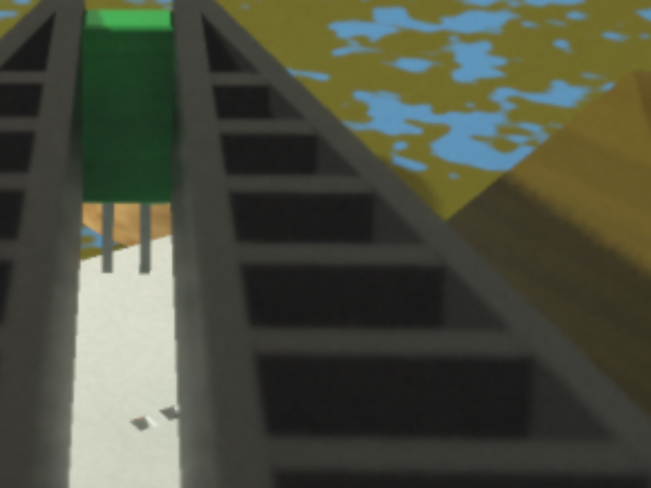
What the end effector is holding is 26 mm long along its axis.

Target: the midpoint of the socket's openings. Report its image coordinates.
[158, 417]
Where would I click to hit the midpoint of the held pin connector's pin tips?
[126, 270]
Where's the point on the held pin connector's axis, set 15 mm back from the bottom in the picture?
[127, 125]
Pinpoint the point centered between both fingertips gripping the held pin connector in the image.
[127, 85]
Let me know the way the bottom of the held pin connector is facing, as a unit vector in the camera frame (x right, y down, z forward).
[0.00, 0.92, 0.39]
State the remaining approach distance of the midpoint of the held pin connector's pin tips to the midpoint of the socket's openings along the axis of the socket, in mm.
18 mm
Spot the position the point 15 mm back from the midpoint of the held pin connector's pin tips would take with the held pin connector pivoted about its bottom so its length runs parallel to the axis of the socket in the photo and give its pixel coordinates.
[127, 125]
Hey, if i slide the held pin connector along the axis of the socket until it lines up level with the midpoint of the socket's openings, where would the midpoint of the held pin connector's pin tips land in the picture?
[124, 432]
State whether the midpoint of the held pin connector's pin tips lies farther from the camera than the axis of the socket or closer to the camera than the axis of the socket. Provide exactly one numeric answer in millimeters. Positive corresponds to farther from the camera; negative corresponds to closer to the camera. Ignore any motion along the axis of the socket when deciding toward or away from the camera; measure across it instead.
-3
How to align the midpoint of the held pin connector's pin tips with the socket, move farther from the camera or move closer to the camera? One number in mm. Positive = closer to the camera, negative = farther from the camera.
-3
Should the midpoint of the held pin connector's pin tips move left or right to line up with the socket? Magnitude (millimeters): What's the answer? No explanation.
3 mm right
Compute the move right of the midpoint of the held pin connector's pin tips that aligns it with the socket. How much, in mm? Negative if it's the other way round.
3
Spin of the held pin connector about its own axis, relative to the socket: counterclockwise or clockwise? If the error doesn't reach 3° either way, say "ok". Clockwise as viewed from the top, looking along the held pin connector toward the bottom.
Clockwise
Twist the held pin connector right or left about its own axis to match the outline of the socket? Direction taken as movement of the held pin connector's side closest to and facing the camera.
Right
